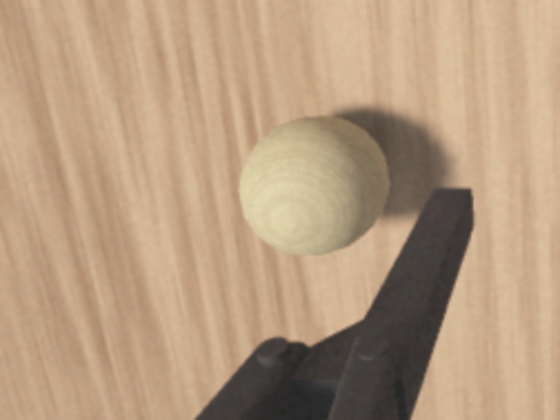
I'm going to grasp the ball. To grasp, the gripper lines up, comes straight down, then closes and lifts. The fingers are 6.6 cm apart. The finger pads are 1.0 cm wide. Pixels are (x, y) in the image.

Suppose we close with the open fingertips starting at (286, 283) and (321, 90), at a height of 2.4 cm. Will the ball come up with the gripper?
Yes.
